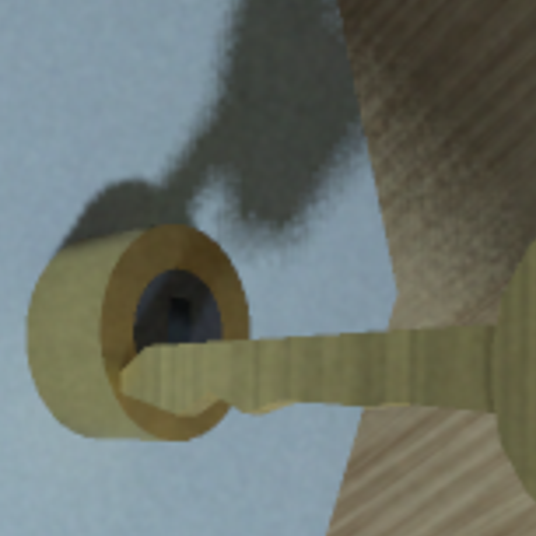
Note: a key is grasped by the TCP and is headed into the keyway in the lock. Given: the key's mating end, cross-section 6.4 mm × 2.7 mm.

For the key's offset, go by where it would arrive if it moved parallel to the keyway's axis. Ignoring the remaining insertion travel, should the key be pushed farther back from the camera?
Yes.
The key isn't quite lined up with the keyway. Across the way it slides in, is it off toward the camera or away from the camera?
toward
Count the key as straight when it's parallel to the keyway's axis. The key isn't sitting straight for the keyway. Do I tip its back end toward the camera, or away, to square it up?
Toward
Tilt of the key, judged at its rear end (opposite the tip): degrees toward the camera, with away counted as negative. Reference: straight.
-2°
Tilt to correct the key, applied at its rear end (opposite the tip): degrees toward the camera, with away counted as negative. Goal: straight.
2°
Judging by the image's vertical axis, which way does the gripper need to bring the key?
Up
